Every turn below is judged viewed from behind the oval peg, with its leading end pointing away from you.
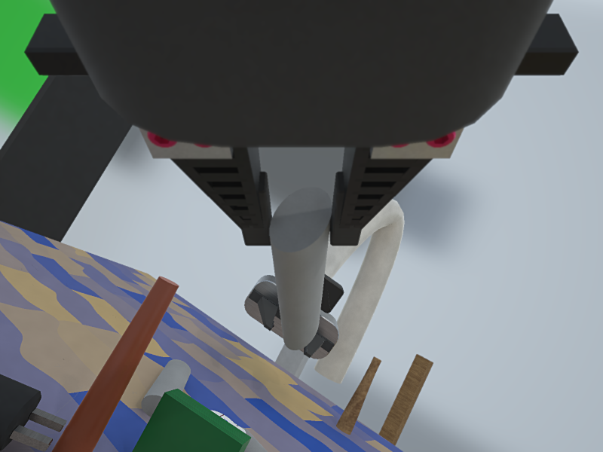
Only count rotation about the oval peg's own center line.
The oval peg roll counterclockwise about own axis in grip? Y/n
No
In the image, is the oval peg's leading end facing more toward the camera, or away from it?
Away
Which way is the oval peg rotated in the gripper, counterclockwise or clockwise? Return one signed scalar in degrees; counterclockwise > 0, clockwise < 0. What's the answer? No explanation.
-30
